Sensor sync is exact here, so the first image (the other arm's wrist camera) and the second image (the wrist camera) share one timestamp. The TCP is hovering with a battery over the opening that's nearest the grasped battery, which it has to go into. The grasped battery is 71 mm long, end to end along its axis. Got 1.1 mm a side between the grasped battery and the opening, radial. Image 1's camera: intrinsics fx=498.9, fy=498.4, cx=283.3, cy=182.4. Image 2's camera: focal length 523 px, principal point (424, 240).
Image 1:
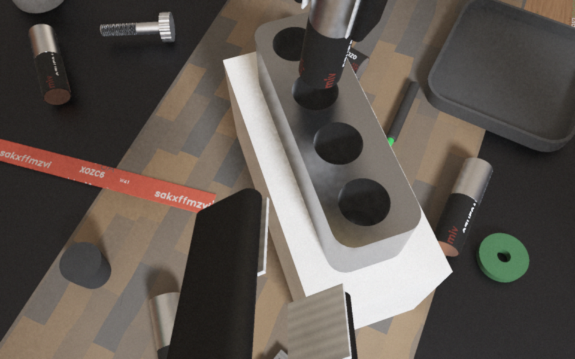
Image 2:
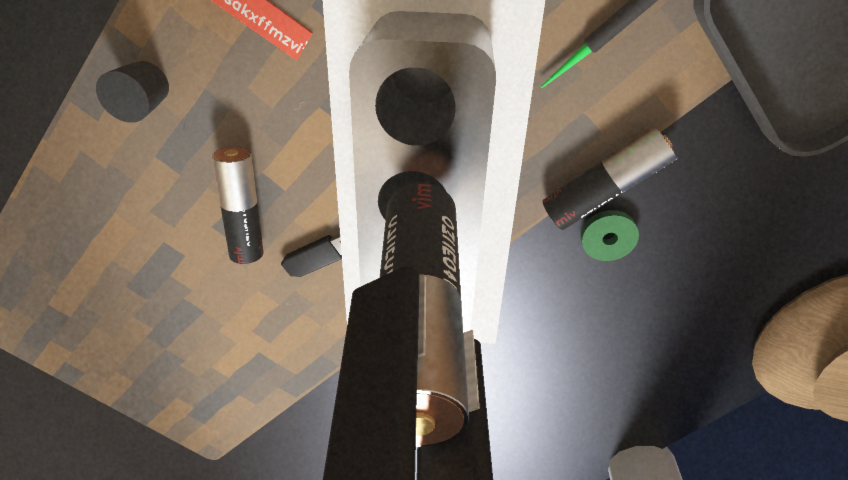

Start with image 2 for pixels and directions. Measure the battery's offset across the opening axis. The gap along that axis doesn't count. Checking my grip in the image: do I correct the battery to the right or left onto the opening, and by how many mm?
Left, 2.8 mm
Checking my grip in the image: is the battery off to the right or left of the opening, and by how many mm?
Right, 2.8 mm
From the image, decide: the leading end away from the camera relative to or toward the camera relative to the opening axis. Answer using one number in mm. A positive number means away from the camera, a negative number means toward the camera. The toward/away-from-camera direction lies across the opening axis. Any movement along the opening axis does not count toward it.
-3.8
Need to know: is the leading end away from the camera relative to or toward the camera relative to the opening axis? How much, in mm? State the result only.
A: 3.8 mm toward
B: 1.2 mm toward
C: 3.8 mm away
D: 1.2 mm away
A
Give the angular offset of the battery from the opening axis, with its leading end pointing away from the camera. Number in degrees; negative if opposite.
-5
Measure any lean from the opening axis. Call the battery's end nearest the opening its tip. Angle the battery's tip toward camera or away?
away
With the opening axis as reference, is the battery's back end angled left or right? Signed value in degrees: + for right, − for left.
5
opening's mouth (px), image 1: (315, 90)
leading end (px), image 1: (320, 70)
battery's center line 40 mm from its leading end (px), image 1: (334, 14)
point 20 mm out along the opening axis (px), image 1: (317, 64)
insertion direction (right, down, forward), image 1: [0.01, 0.44, 0.90]
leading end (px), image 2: (421, 210)
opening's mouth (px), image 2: (413, 203)
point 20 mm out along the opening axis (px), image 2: (407, 238)
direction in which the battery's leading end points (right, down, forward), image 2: [0.01, -0.64, 0.77]
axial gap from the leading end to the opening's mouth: 10.0 mm
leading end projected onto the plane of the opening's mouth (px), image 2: (423, 194)
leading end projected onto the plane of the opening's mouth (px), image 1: (319, 83)
